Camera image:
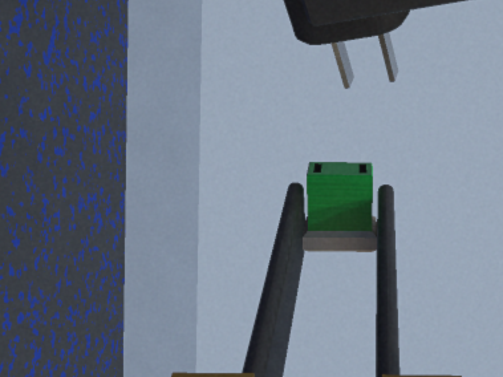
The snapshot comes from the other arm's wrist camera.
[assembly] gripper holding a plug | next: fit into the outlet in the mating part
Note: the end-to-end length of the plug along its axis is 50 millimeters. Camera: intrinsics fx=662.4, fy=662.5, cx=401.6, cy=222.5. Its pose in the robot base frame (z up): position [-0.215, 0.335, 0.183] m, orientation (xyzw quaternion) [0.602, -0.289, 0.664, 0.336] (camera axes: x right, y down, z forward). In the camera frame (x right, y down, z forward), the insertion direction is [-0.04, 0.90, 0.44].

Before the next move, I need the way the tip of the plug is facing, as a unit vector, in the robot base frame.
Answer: [-0.27, -0.92, 0.30]

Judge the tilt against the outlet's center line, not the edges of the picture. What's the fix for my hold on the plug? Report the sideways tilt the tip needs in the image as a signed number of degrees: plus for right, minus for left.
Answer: -15.2°

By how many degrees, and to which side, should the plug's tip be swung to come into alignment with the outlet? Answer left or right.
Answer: 15.2 degrees, left

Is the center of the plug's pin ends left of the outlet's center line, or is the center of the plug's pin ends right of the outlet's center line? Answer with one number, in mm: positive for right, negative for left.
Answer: 9

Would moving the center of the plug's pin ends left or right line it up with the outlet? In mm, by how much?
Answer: 9 mm left

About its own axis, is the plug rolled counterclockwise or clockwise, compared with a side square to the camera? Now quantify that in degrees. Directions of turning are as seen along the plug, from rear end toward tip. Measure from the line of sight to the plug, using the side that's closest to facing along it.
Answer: 16.8° clockwise

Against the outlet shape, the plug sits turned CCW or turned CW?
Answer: CW

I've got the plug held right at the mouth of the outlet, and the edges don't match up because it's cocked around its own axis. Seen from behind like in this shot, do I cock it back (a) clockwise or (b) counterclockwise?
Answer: b

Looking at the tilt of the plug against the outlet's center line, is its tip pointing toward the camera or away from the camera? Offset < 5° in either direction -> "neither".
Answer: away

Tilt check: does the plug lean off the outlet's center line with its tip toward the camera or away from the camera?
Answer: away

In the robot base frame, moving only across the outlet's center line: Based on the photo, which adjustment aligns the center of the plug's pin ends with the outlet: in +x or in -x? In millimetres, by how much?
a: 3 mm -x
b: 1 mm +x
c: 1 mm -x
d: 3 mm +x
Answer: a

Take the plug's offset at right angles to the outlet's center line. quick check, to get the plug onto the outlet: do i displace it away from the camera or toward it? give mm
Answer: toward the camera, 3 mm

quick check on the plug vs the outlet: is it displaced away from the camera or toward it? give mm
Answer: away from the camera, 3 mm

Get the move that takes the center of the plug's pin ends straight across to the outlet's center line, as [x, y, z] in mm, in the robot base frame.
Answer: [-2.5, 0.9, -8.7]

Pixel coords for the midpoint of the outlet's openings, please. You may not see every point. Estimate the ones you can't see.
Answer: (340, 168)

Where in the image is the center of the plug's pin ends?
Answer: (371, 80)

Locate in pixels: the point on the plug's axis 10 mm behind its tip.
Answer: (362, 46)

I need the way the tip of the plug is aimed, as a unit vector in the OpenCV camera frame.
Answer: [0.22, 0.78, 0.59]

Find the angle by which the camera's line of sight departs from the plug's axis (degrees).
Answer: 66.3

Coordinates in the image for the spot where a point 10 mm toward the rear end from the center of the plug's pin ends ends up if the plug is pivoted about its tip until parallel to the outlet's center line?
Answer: (372, 43)

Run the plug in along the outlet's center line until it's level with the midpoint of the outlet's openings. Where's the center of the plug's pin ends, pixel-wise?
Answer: (370, 164)
